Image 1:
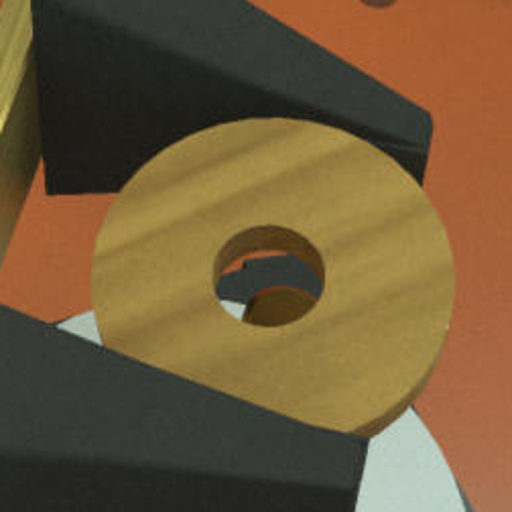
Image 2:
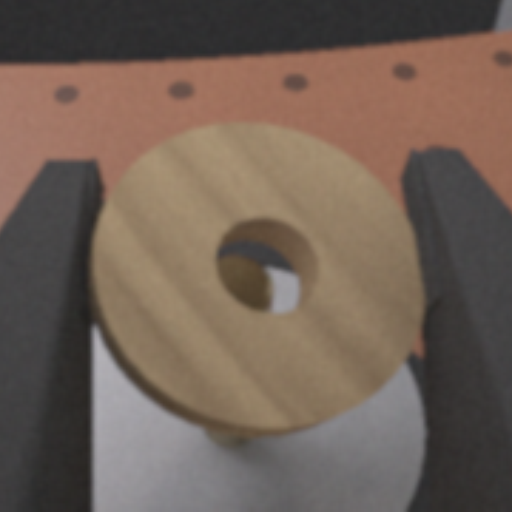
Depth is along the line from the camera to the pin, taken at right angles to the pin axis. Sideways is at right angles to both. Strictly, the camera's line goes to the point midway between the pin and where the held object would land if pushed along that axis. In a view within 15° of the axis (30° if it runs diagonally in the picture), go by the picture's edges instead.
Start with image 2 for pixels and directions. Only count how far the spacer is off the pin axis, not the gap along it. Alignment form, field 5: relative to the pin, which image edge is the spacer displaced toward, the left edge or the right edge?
Right edge
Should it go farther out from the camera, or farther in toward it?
Farther out from the camera, 3.0 mm.
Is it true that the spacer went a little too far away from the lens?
No
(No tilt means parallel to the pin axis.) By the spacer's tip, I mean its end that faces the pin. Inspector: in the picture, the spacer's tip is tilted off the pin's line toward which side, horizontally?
Left
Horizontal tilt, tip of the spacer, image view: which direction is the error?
Left
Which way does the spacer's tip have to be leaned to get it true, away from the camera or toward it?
Toward
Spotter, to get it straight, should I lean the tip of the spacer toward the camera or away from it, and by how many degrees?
Toward the camera, 9°
